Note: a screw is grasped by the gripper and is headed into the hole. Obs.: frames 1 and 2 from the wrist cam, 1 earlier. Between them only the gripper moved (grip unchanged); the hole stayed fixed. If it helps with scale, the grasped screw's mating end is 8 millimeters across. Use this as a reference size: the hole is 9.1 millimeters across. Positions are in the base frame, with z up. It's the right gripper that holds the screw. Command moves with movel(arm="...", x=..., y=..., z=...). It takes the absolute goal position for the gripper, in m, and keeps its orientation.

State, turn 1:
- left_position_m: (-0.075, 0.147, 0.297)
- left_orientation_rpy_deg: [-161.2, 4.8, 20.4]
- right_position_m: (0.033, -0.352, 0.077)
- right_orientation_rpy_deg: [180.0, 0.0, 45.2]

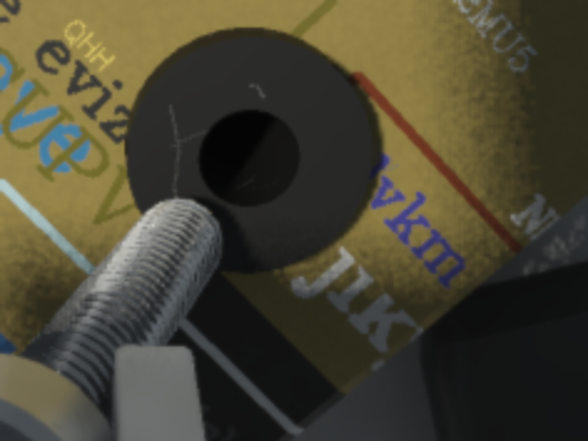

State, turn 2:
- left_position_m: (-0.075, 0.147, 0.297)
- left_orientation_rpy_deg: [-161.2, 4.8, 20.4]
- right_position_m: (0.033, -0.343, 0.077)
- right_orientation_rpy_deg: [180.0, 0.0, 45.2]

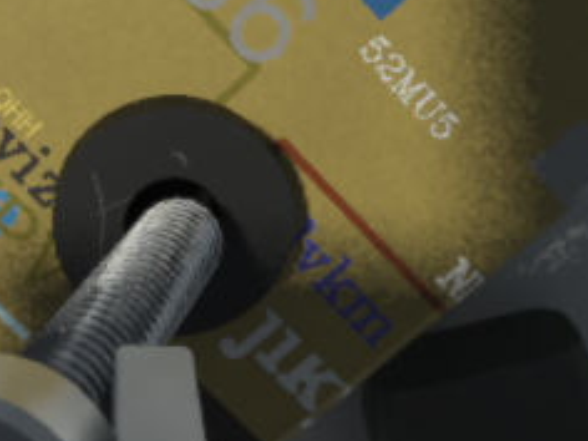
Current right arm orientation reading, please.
[180.0, 0.0, 45.2]

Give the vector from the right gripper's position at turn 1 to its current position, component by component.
(0.000, 0.009, 0.000)
